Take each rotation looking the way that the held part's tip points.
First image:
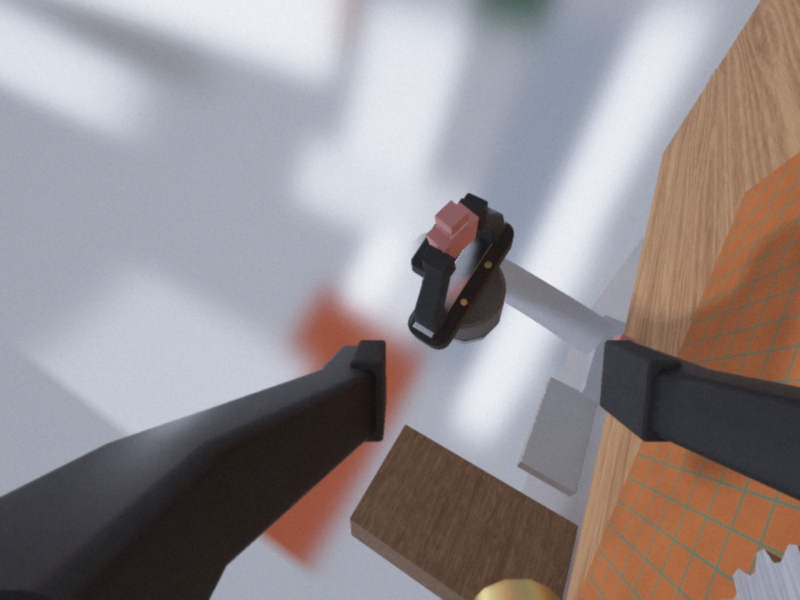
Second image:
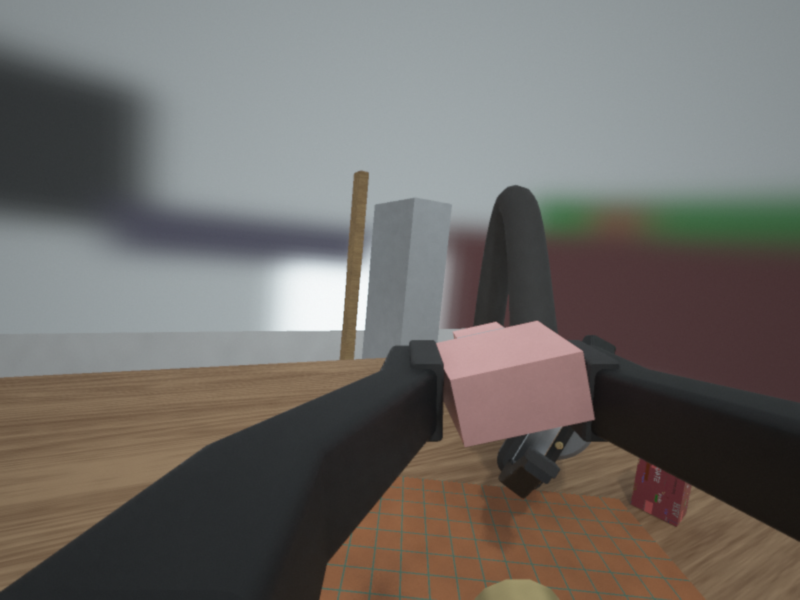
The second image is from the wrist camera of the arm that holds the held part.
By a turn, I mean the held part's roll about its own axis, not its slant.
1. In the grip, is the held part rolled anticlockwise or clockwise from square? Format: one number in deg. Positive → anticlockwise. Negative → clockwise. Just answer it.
+13
